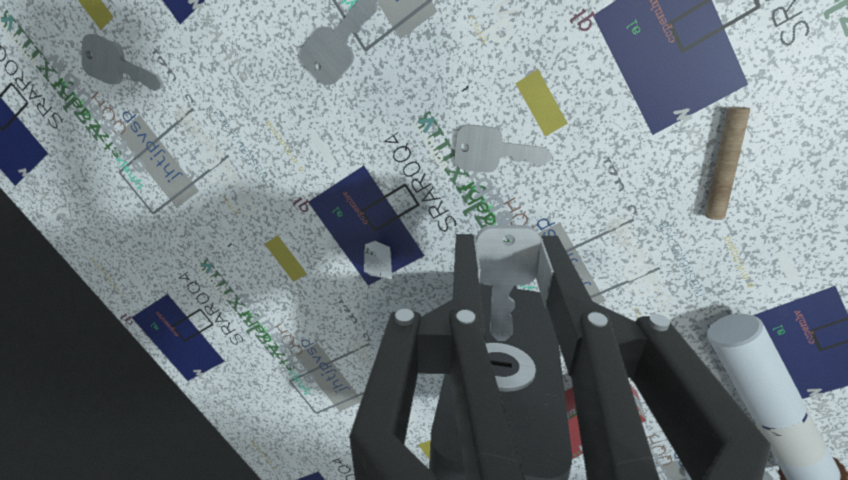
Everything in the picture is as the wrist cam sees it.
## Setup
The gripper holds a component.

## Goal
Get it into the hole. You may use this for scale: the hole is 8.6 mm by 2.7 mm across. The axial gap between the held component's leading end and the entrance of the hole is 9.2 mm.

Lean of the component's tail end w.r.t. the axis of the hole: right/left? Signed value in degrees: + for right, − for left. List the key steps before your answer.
Tip at [501, 339]
30 mm back along its center line: [506, 263]
If it were straight, that would be at [510, 263]
The difference has a component of 3.9 px left
At about 3.07 px/mm, that's 3.9 / 3.07 = 1.3 mm
Its tail end leans asin(1.3 / 30) = 2° that way, so its tip points right
Final answer: -2

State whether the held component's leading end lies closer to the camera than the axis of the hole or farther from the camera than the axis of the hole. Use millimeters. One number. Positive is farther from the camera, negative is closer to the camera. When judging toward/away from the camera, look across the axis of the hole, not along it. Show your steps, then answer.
Tip at [501, 339], hole at [499, 363]
Gap along the axis ≈ 9.2 mm
Pushed straight in, it lands at [498, 360]
Its miss has a component of 3.2 px farther from the camera
Scale that way ≈ 1.71 px/mm
Offset = 3.2 / 1.71 = 1.9 mm
Final answer: 1.9

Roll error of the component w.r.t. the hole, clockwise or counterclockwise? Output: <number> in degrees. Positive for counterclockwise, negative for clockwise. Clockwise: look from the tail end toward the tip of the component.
10

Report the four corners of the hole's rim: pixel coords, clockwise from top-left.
[488, 359], [512, 363], [511, 368], [487, 364]

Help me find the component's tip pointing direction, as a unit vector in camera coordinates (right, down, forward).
[0.01, 0.92, 0.39]

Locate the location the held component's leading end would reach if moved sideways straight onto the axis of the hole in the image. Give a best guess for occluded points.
[502, 342]

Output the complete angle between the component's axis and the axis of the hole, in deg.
2
